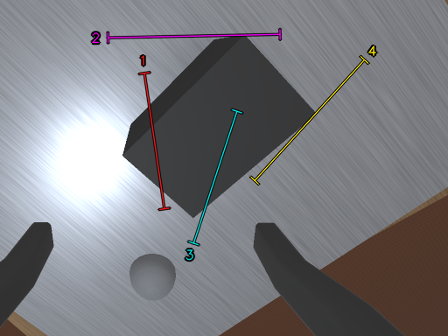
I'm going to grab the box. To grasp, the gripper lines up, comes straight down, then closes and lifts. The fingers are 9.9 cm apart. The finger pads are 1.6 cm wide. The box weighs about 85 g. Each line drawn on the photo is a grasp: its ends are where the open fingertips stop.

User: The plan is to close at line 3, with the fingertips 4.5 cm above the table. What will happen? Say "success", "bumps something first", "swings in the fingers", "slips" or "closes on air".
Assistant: bumps something first
